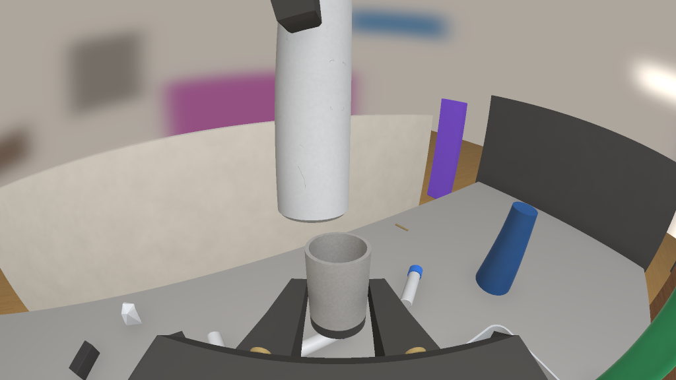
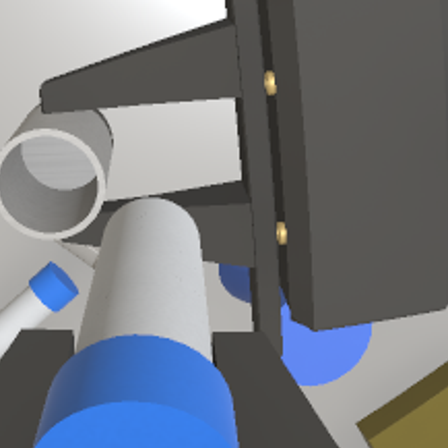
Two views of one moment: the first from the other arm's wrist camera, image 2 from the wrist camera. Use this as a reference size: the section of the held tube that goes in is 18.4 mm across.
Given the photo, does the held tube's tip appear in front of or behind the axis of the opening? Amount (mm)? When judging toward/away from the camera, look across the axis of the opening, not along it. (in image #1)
in front, 21.7 mm

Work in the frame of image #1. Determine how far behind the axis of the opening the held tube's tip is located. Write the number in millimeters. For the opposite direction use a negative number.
-21.7

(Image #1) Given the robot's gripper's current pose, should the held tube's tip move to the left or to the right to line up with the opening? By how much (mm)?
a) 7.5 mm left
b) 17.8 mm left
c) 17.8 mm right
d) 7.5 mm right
d

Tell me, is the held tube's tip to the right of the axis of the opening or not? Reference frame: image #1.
no

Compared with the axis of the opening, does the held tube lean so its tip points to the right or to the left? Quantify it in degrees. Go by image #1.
left, 1 degree

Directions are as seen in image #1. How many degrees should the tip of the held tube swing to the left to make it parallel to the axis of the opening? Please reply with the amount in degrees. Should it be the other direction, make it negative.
-1
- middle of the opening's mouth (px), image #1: (337, 246)
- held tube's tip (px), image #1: (313, 210)
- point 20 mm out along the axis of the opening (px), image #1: (338, 197)
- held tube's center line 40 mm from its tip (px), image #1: (313, 53)
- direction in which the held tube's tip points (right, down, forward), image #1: [-0.02, 0.96, 0.27]
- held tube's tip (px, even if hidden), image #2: (151, 242)
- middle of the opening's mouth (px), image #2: (47, 185)
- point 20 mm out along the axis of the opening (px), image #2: (34, 215)
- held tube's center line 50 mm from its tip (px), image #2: (142, 375)
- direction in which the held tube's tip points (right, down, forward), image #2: [0.06, -0.13, 0.99]
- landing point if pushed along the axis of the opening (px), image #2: (150, 203)
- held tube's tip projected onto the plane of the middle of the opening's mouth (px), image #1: (316, 282)
